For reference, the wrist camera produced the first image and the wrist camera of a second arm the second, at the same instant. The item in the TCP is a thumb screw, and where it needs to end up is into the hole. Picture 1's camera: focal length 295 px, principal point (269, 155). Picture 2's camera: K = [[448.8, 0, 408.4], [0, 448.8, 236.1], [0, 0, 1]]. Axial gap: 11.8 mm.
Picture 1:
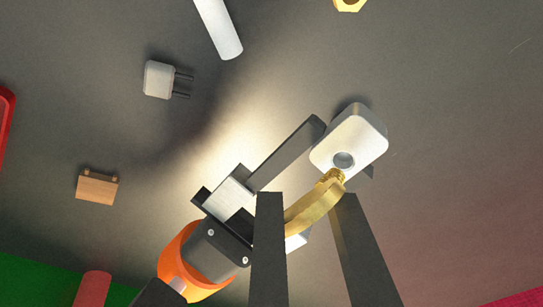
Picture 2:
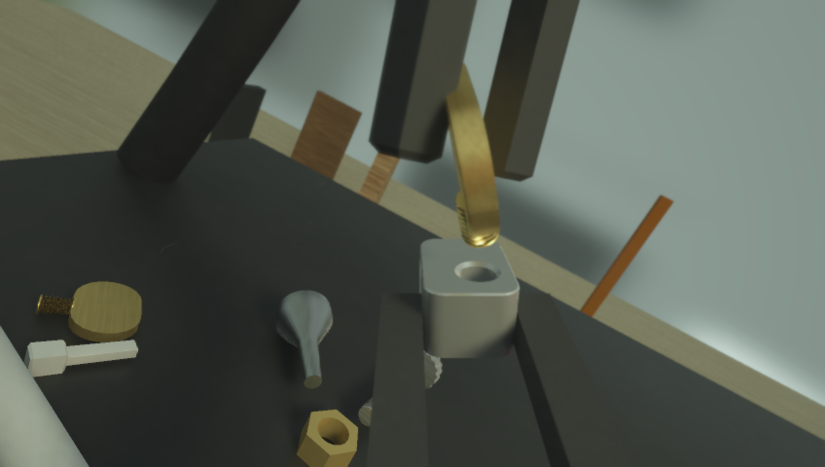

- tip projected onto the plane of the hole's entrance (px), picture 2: (477, 274)
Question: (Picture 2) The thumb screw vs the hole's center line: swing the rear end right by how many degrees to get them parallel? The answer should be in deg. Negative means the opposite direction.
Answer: +8.7
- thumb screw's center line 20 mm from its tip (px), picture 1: (315, 198)
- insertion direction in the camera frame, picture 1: [0.29, -0.47, 0.84]
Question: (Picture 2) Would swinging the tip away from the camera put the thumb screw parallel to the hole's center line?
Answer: no
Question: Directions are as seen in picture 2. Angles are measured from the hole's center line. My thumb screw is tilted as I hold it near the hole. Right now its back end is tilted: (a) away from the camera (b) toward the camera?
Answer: b
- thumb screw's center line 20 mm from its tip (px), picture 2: (471, 177)
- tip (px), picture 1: (337, 175)
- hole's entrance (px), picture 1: (342, 161)
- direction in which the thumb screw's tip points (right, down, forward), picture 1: [0.64, -0.50, 0.58]
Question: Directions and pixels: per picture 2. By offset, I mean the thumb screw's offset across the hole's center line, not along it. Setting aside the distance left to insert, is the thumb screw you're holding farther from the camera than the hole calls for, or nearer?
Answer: Nearer
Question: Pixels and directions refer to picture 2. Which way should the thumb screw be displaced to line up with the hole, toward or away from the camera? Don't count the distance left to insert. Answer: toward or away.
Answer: away
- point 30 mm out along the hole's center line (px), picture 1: (337, 194)
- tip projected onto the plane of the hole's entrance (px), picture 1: (339, 163)
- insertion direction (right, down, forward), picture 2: [0.00, 0.92, 0.38]
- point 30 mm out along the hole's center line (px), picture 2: (484, 167)
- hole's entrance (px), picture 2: (477, 271)
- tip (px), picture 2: (480, 235)
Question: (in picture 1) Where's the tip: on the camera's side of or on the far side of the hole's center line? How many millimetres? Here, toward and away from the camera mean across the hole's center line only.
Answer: 1.5 mm to the far side
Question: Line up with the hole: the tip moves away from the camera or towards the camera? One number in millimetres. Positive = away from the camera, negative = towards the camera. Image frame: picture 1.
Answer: -1.5
